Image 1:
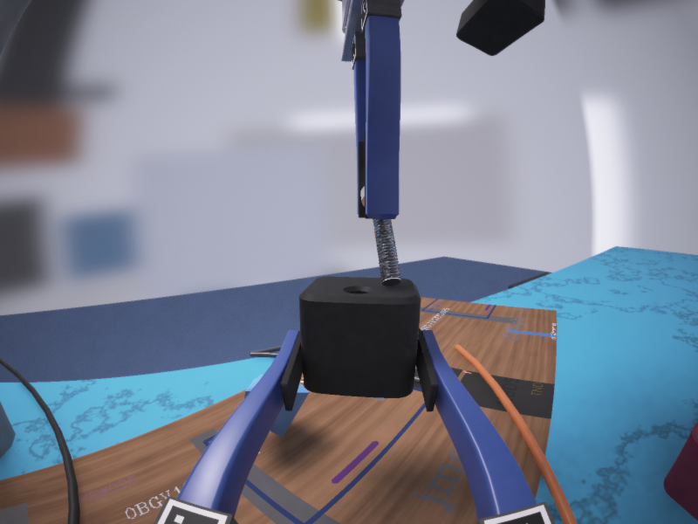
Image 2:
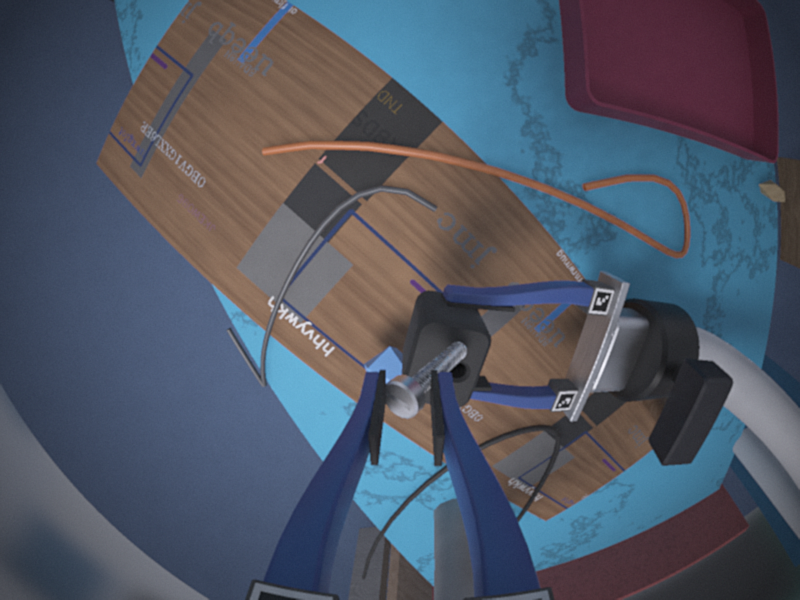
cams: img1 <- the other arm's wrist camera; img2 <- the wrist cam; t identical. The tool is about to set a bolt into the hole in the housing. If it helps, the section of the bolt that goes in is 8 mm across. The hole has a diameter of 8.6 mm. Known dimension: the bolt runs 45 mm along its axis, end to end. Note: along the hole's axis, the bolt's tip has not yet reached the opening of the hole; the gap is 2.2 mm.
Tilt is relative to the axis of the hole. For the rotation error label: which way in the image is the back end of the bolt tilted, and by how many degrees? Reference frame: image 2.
Left, 33°
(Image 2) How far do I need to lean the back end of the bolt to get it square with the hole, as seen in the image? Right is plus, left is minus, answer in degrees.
33°
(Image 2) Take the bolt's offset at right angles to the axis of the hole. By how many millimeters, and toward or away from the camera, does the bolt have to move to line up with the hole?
12.9 mm away from the camera.
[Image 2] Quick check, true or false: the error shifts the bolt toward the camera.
True
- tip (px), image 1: [391, 282]
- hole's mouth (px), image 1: [358, 289]
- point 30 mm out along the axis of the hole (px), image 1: [358, 210]
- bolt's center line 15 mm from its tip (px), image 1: [386, 248]
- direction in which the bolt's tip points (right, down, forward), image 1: [0.08, 0.90, -0.44]
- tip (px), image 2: [459, 349]
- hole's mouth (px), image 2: [458, 372]
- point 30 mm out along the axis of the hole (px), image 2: [466, 411]
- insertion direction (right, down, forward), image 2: [0.05, -0.31, 0.95]
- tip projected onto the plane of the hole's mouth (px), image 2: [458, 347]
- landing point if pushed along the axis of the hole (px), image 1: [391, 288]
